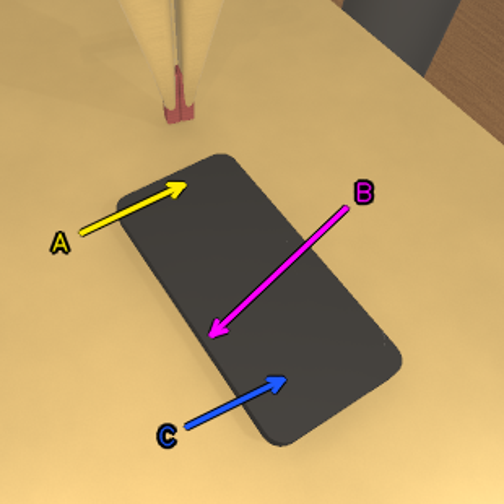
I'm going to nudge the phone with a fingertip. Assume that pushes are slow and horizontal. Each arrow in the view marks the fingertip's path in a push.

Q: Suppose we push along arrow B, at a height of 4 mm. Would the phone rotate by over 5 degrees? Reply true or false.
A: true
